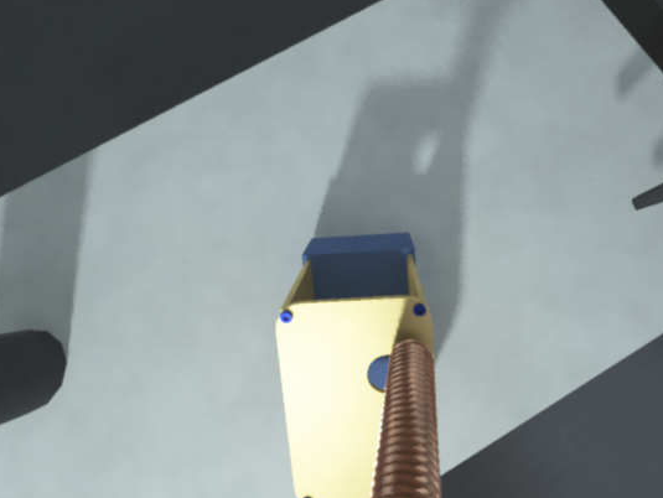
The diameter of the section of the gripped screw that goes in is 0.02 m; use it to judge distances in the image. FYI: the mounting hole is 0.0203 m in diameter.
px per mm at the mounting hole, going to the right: 2.2
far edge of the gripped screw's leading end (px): [413, 376]
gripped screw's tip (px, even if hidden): [411, 358]
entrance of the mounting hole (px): [388, 374]
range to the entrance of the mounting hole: 18.9 cm
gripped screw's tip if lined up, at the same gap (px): [388, 378]
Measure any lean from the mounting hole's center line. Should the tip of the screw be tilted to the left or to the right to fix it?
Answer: The tip should be tilted to the left.
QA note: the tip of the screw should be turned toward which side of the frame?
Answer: Left
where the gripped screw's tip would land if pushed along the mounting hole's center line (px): [411, 354]
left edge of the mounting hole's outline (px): [366, 376]
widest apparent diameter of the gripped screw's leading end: 41 px
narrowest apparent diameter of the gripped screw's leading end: 36 px
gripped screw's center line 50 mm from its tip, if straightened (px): [428, 454]
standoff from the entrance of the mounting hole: 2.9 mm
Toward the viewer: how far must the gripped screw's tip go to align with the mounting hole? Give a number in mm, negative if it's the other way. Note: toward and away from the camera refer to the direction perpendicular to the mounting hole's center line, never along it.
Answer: -9.0
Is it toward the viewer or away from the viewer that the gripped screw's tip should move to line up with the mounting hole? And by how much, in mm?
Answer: away, 9.0 mm
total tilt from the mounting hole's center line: 7°
